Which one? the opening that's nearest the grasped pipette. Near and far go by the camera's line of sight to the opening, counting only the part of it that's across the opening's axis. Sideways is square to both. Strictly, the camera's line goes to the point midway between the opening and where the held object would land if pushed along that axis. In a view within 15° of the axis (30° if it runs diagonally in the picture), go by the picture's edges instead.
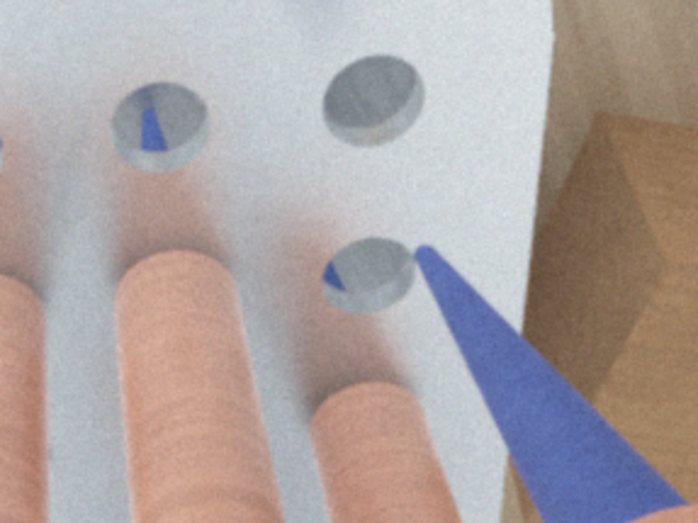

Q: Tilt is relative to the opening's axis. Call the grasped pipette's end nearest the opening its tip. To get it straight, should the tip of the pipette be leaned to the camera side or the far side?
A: Lean it 2° to the camera side.
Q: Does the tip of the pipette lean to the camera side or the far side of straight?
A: It leans to the far side, by 2°.
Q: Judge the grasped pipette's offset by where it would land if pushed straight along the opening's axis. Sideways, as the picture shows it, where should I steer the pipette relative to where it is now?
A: Further right
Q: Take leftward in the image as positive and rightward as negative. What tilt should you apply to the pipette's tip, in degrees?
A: -8°
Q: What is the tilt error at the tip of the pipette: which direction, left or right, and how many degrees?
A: Left, 8°
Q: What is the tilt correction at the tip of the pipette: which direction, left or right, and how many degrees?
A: Right, 8°
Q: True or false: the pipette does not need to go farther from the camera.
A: True
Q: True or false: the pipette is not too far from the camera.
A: False
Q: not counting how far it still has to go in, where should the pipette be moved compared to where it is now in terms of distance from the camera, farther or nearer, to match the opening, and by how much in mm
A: nearer, 2.2 mm
